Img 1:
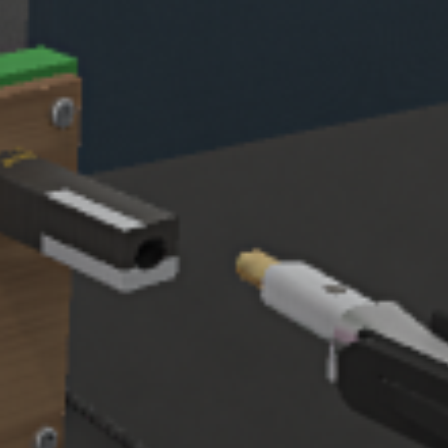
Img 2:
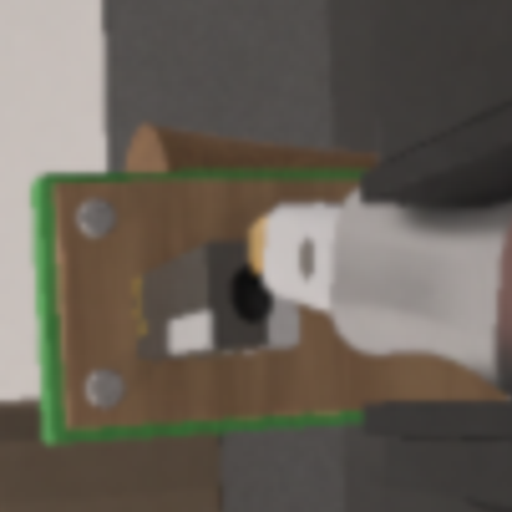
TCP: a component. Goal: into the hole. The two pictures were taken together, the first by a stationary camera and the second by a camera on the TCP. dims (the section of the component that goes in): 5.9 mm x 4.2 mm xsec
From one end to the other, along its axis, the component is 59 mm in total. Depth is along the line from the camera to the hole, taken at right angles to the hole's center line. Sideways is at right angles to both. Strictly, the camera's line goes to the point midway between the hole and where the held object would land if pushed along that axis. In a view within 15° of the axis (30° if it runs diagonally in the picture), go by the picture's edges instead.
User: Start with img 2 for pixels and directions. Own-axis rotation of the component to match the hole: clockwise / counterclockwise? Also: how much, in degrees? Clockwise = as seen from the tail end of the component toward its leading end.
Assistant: Counterclockwise, 3°

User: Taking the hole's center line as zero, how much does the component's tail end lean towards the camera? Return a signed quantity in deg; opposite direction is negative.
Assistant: 4

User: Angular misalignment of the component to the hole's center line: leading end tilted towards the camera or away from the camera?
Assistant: Away

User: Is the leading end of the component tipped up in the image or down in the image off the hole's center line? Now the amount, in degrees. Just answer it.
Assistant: Up, 9°

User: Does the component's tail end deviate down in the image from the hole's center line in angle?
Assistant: Yes

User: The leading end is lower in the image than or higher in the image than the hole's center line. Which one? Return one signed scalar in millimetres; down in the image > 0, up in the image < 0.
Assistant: -4

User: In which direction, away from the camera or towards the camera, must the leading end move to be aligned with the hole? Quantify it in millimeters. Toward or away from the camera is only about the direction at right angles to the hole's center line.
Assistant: Away, 3 mm

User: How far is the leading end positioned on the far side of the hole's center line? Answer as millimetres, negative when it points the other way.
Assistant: -3
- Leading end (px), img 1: [249, 263]
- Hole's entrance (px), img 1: [150, 253]
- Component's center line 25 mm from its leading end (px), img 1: [344, 318]
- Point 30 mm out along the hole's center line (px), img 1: [280, 312]
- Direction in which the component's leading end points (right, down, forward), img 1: [-0.52, -0.10, 0.85]
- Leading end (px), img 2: [269, 245]
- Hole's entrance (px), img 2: [252, 293]
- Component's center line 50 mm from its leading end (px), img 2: [494, 290]
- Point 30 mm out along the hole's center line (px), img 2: [344, 266]
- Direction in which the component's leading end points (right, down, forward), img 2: [-0.29, -0.16, 0.94]
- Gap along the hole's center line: 20 mm
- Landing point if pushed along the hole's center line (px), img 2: [218, 265]
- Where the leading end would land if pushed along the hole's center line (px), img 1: [166, 227]

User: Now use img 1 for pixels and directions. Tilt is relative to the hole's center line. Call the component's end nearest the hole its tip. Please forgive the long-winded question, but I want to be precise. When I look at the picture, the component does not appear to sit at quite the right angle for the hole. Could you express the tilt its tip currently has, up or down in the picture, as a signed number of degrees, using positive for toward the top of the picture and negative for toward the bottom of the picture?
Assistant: +4°
